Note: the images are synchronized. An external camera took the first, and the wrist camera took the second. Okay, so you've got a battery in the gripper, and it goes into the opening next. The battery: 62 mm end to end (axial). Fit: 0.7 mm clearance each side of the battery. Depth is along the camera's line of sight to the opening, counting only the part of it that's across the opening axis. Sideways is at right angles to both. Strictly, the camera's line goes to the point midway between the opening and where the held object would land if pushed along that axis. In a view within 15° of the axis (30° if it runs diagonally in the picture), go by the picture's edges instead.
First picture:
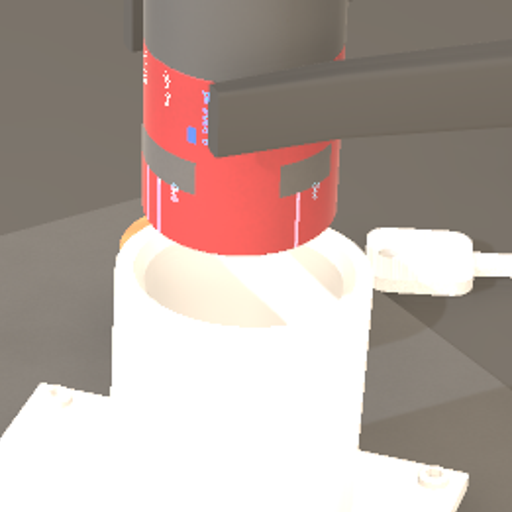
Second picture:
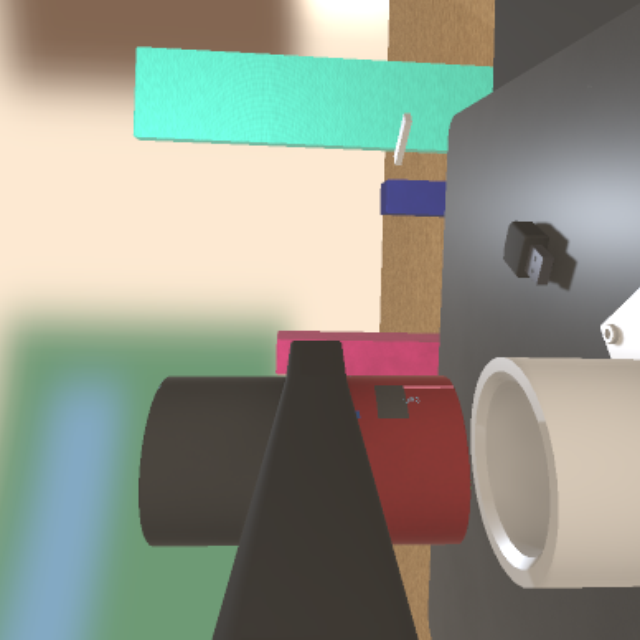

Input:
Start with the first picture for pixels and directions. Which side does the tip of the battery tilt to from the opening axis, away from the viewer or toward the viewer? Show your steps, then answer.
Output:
Tip at (239, 205)
30 mm back along its center line: (244, 45)
If it were straight, that would be at (249, 41)
The difference has a component of 4.5 px toward the viewer
At about 2.66 px/mm, that's 4.5 / 2.66 = 1.7 mm
Its back end leans asin(1.7 / 30) = 3° that way, so its tip points away from the viewer
=> away
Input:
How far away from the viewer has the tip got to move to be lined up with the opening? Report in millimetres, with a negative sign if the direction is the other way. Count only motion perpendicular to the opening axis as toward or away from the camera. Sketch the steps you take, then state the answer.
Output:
The first picture: tip at (239, 205), opening at (244, 270)
The second picture: tip at (449, 455), opening at (506, 463)
Let g be the gap along the axis, d the offset away from the first picture's camera, and s the offset to the right in the first picture
s ≈ -1.6 mm
In the first picture it looks 10.8 mm out along the axis: 0.87 g + 0.49 d = 10.8
In the second picture it looks 11.3 mm out along the axis: 0.93 g - 0.32 d - 0.18 s = 11.3
Solving: g = 12.1 mm, d = 0.6 mm
=> -0.6
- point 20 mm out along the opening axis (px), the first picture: (251, 165)
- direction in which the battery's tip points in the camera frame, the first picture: [0.00, 0.75, 0.67]
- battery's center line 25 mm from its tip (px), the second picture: (332, 456)
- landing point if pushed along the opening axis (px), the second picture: (504, 455)
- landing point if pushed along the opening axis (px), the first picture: (235, 268)
